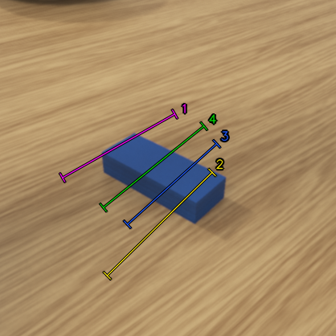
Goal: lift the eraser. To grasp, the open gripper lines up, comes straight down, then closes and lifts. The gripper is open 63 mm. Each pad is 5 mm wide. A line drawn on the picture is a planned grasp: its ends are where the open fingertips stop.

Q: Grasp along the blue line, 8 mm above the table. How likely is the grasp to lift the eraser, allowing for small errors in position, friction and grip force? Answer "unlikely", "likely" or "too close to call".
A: likely
